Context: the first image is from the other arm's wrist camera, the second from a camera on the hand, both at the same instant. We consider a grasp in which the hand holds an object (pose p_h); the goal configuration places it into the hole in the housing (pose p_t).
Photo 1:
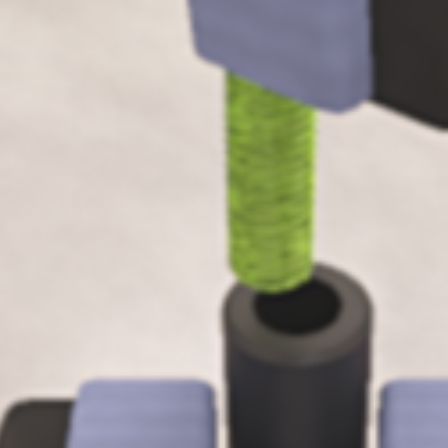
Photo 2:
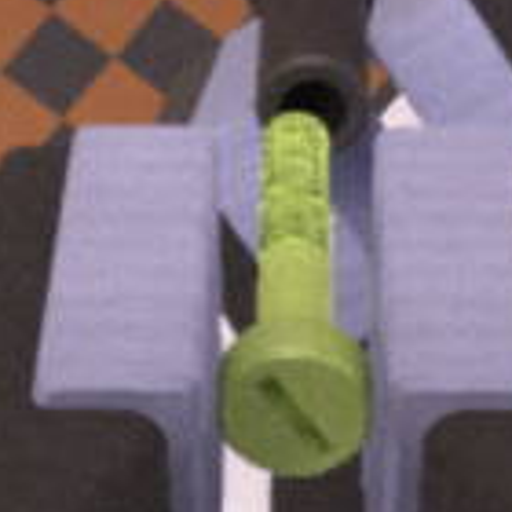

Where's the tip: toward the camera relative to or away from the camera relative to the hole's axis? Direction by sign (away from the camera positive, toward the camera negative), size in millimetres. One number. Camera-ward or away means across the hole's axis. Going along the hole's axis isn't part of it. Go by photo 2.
0.7
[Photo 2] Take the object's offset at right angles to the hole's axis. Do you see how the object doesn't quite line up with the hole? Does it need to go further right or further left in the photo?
It needs to go further right.
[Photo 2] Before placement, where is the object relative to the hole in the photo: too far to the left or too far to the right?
It's too far to the left.
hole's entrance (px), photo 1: [297, 304]
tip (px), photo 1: [270, 262]
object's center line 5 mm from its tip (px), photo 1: [270, 175]
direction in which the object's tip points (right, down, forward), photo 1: [-0.01, 0.71, 0.71]
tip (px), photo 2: [296, 140]
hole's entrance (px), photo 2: [312, 110]
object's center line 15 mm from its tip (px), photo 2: [295, 274]
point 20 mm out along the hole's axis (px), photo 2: [312, 292]
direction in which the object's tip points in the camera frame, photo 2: [-0.01, -0.46, 0.89]
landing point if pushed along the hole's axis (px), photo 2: [296, 120]
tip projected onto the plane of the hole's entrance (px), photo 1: [270, 304]
